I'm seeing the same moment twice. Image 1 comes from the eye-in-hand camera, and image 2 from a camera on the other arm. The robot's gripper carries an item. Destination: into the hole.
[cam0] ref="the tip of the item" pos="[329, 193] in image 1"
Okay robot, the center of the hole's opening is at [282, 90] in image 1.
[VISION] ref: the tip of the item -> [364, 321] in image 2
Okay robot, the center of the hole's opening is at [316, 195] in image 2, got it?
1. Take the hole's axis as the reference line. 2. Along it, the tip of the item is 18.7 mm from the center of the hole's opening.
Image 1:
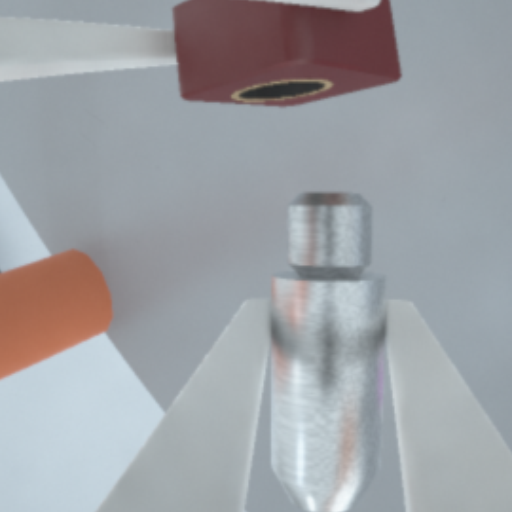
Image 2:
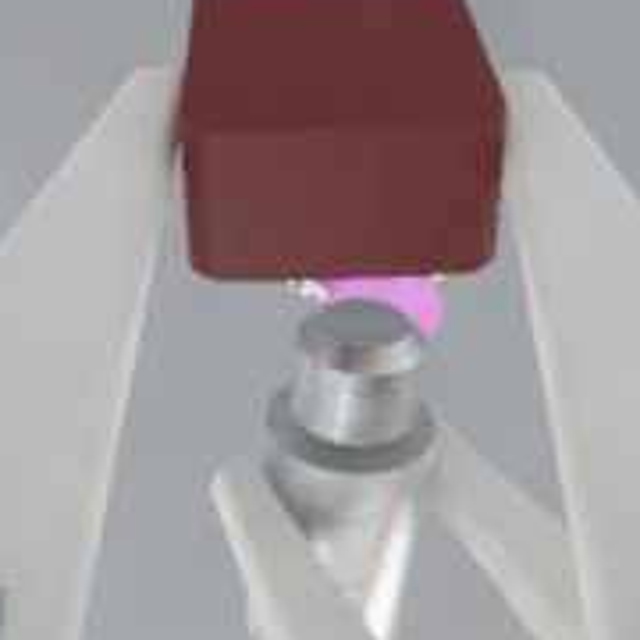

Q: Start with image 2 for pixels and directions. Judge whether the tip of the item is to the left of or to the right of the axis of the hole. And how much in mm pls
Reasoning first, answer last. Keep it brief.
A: Leading end at [364, 321], hole at [316, 195]
Gap along the axis ≈ 18.7 mm
Pushed straight in, it lands at [366, 179]
Its miss has a component of 50.3 px to the right
Scale that way ≈ 9.99 px/mm
Offset = 50.3 / 9.99 = 5.0 mm
Final answer: right, 5.0 mm

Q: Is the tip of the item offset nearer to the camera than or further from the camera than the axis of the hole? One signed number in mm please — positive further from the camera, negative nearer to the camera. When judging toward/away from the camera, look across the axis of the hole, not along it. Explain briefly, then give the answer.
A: Image 2: leading end at [364, 321], hole at [316, 195]
Image 1: leading end at [329, 193], hole at [282, 90]
Let g be the gap along the axis, d the offset away from image 2's camera, and s the offset to the right in image 2
s ≈ 5.0 mm
In image 2 it looks 14.1 mm out along the axis: 0.84 g - 0.54 d + 0.01 s = 14.1
In image 1 it looks 18.2 mm out along the axis: 0.98 g + 0.13 d - 0.12 s = 18.2
Solving: g = 18.8 mm, d = 3.2 mm
Final answer: 3.2

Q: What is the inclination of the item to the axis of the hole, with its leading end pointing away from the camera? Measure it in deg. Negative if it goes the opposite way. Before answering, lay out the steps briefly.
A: Leading end at [364, 321]
30 mm back along its center line: [336, 520]
If it were straight, that would be at [360, 504]
The difference has a component of 17.3 px nearer to the camera
At about 5.8 px/mm, that's 17.3 / 5.8 = 3.0 mm
Its tail end leans asin(3.0 / 30) = 6° that way, so its leading end points further from the camera
Final answer: 6

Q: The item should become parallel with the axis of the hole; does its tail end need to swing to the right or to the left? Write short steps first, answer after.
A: Leading end at [364, 321]
30 mm back along its center line: [336, 520]
If it were straight, that would be at [360, 504]
The difference has a component of 23.7 px to the left
At about 8.23 px/mm, that's 23.7 / 8.23 = 2.9 mm
Its tail end leans asin(2.9 / 30) = 6° that way, so its leading end points to the right
Final answer: right
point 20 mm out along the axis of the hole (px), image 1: [296, 205]
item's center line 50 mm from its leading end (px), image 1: [326, 471]
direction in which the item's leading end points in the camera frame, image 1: [0.01, -1.00, 0.03]
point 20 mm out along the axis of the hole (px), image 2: [317, 349]
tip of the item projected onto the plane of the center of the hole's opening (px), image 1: [316, 85]
